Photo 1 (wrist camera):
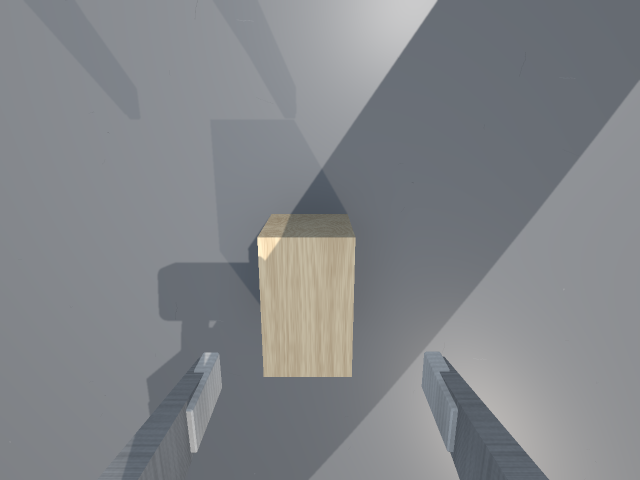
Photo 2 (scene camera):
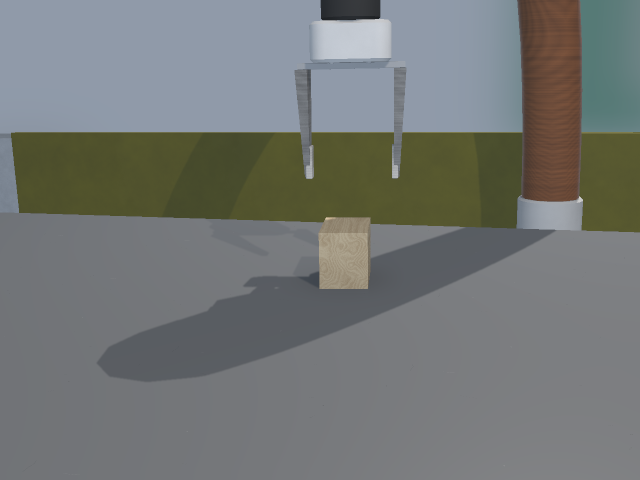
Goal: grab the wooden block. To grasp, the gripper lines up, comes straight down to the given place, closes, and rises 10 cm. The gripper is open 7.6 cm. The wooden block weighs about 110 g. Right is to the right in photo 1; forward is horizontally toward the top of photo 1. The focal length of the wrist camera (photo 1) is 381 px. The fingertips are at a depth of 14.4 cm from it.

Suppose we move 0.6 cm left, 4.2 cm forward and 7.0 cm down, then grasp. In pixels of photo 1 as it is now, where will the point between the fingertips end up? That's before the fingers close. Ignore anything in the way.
[309, 219]

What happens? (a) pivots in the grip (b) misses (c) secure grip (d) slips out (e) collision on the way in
c
